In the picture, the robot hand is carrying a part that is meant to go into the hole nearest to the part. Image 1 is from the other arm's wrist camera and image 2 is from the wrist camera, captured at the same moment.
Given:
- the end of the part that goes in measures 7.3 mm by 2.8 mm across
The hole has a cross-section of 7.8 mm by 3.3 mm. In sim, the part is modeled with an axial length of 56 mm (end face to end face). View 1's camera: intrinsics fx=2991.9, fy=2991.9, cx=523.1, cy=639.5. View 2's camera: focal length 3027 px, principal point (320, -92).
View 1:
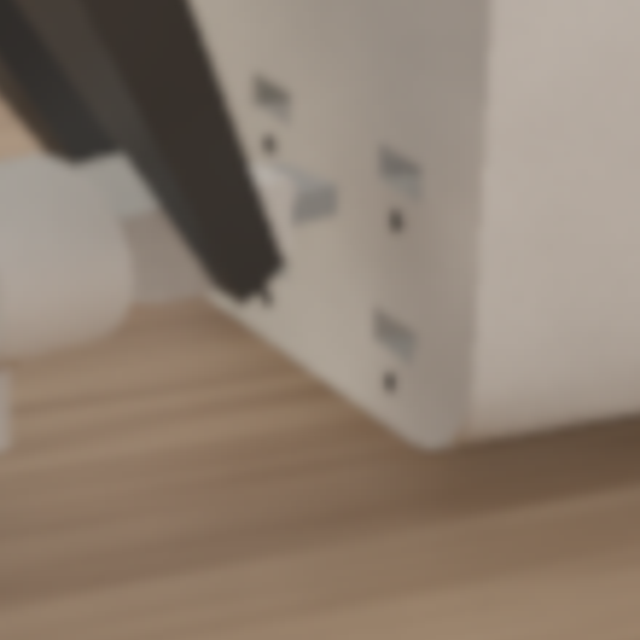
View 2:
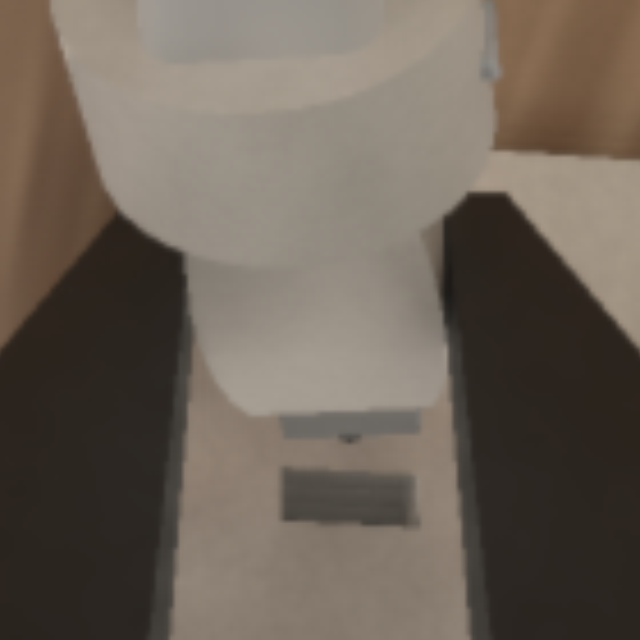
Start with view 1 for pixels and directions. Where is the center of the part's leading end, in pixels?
(309, 188)
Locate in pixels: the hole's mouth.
(399, 173)
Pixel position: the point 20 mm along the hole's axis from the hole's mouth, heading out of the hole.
(195, 198)
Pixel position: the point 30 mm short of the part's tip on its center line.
(32, 254)
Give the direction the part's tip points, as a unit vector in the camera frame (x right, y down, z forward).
[0.70, -0.28, 0.66]
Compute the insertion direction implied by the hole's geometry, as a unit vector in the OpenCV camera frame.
[0.85, -0.19, 0.49]
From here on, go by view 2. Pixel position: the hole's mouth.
(350, 497)
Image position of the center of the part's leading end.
(352, 414)
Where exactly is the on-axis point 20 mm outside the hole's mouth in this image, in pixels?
(410, 315)
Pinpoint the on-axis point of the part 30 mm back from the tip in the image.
(288, 100)
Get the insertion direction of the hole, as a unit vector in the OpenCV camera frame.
[-0.15, 0.62, 0.77]
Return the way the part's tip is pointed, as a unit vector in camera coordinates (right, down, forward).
[0.11, 0.61, 0.78]
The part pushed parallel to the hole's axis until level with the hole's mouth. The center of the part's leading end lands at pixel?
(326, 498)
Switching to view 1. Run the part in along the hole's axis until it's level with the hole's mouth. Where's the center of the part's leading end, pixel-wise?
(407, 175)
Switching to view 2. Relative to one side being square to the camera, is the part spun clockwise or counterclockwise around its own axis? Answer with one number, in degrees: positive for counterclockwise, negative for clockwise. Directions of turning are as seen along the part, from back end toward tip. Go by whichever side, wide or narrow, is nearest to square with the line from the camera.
-10
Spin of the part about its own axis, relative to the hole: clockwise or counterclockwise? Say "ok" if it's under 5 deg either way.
ok
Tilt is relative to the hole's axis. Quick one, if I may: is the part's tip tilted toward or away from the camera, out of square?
Away
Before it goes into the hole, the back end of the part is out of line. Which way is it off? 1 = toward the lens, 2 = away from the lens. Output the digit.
1
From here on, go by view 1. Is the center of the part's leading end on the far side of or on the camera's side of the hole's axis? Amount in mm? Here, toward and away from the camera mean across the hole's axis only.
Camera's side, 1.3 mm
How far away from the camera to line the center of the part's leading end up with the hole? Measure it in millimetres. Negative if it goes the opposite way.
1.3
